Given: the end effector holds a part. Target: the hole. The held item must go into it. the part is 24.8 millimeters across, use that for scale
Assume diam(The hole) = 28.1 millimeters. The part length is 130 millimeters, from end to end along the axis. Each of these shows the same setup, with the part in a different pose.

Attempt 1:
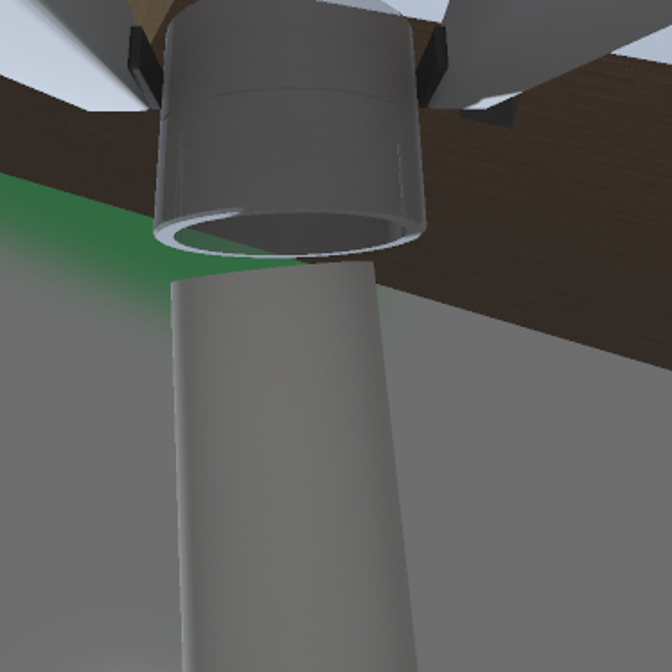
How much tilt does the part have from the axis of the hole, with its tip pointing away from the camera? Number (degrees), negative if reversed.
-5.3
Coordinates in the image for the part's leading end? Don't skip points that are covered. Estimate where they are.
[273, 272]
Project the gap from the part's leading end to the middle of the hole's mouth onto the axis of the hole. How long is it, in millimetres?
3.7 mm

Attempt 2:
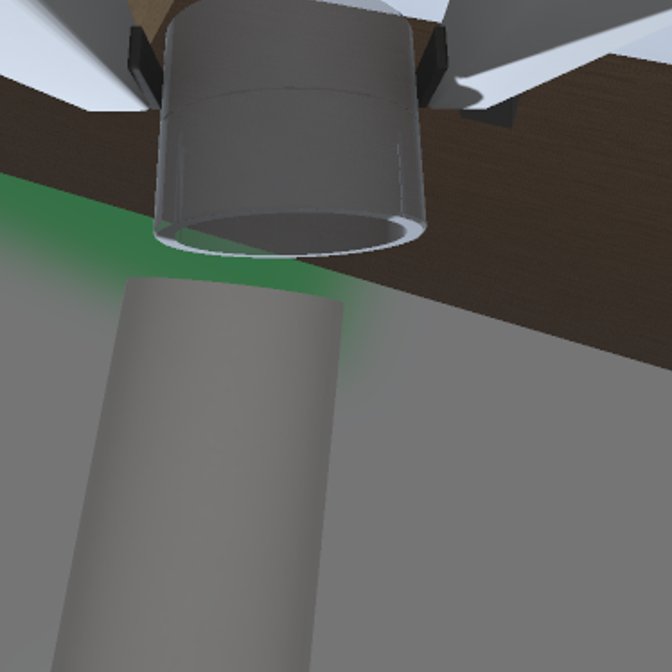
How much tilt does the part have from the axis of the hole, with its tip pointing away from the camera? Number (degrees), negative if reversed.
-2.6
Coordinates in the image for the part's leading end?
[236, 292]
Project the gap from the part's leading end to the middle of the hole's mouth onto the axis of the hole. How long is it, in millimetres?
6.6 mm
